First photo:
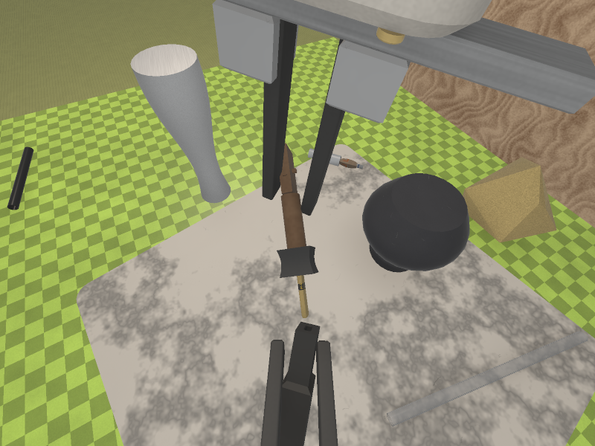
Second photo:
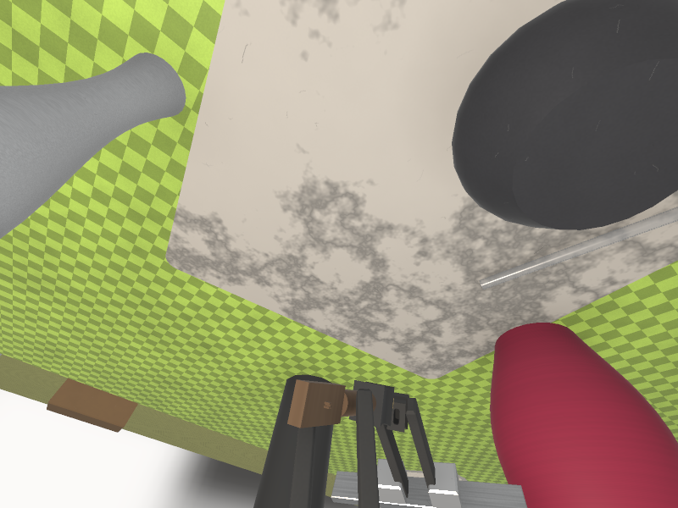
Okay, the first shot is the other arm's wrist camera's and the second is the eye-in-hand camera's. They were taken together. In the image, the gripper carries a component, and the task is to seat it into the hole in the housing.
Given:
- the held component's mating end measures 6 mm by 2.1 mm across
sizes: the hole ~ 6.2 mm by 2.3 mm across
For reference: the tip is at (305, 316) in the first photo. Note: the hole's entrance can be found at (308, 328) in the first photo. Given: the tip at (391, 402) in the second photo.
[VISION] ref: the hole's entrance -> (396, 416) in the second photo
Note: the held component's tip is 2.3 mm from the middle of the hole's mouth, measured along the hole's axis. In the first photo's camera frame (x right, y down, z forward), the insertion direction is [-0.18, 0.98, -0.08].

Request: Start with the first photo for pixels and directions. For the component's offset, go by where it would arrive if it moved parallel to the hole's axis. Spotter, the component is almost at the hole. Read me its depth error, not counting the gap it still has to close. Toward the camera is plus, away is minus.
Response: -6 mm

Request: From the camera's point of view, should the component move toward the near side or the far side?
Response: Toward the near side.

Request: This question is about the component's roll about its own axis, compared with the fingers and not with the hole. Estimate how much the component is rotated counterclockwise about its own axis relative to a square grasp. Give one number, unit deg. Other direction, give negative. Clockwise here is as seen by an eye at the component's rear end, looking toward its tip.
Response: -10

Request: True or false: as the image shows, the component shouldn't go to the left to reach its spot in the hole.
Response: True

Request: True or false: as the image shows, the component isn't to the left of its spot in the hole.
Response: False

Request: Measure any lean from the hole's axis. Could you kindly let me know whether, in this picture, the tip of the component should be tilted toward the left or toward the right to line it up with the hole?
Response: The tip should be tilted toward the left.

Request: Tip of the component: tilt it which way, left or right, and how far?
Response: 18° to the left

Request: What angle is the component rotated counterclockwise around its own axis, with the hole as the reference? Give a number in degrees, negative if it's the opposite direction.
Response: -2

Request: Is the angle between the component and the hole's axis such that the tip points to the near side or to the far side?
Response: Near side

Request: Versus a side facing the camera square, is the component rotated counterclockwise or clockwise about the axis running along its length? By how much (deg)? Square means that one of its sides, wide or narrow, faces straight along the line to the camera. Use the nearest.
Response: Unclear from this view: probably between 17° clockwise and 15° counterclockwise. A closer look or another angle would help.
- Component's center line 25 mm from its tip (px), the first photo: (297, 255)
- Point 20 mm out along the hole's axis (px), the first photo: (317, 275)
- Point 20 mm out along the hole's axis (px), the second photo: (394, 423)
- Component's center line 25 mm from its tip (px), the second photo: (369, 402)
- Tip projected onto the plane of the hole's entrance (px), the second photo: (392, 402)
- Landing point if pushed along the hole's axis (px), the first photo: (304, 322)

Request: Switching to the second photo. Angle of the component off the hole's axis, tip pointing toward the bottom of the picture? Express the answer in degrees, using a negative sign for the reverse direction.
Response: 4

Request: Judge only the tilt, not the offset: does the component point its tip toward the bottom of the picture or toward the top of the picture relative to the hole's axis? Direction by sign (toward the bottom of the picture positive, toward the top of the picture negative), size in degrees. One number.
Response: 4
